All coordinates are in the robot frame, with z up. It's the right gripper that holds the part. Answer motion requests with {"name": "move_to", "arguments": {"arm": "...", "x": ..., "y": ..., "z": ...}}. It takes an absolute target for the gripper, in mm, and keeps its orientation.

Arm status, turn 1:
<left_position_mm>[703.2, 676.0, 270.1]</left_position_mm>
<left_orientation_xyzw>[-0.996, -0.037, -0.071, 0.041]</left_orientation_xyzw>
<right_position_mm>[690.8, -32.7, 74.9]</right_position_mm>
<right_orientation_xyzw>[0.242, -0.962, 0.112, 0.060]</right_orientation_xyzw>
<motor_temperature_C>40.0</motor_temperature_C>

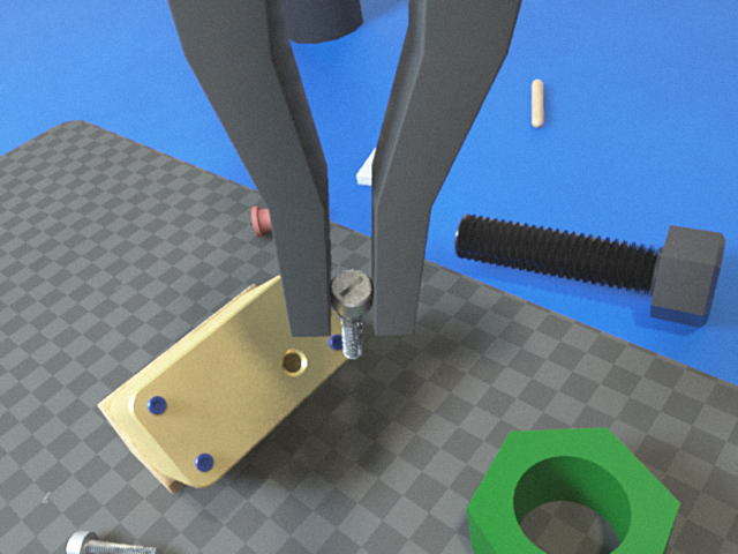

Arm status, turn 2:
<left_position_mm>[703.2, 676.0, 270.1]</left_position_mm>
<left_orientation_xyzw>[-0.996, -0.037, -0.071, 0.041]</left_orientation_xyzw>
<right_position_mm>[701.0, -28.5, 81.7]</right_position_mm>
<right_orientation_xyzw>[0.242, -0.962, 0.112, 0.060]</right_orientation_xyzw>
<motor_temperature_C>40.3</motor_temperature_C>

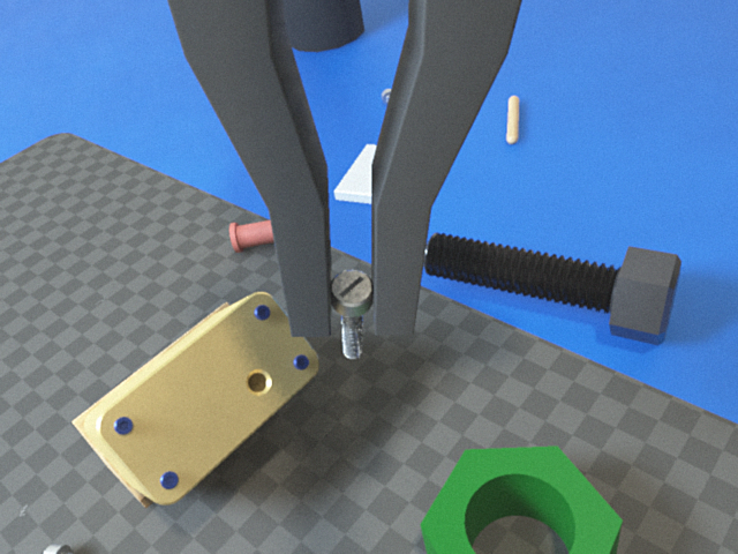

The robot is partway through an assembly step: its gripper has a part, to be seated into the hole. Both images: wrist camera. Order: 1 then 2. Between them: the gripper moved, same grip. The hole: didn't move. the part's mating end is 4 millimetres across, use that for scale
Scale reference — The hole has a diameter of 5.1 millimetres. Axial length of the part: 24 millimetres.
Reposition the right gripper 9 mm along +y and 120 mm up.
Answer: {"name": "move_to", "arguments": {"arm": "right", "x": 701.0, "y": -19.5, "z": 201.7}}

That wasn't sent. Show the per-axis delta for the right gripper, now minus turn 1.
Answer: [10.2, 4.2, 6.8]
